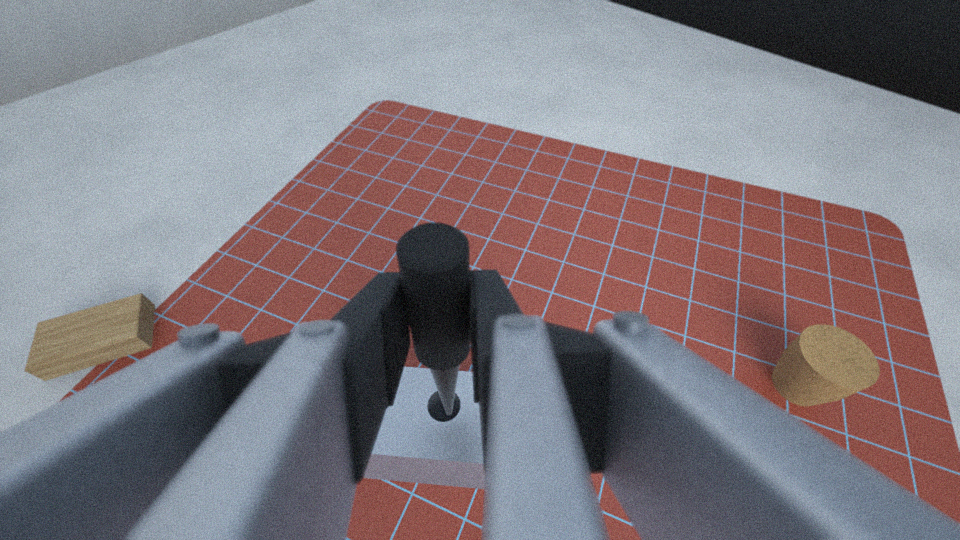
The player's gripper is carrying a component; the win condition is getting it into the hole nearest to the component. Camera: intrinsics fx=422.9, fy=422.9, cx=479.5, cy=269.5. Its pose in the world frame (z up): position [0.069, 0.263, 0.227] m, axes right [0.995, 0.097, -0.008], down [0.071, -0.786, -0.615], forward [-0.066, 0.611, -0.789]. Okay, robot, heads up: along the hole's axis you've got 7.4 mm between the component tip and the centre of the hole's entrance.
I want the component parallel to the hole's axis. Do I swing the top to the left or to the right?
left
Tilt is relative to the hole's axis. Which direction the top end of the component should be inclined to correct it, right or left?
It should be inclined to the left.
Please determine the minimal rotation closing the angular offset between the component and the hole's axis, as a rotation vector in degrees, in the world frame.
[6, 0, 0]
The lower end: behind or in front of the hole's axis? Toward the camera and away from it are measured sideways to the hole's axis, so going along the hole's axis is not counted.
in front
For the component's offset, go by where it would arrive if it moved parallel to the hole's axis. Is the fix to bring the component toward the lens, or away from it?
Away from the lens, 6 mm.
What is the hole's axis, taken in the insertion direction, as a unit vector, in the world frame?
[0.00, 0.00, -1.00]
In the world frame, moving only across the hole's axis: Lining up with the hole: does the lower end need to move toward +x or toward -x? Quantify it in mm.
-x, 3 mm
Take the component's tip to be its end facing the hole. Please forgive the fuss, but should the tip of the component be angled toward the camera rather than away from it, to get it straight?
No
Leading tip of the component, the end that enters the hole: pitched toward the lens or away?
Toward the lens
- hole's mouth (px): [443, 405]
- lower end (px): [449, 412]
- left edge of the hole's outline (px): [427, 409]
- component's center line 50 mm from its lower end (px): [439, 317]
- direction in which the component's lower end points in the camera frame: [-0.01, 0.69, 0.72]
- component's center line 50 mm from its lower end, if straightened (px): [434, 336]
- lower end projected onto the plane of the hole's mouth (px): [450, 419]
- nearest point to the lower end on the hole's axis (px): [442, 396]
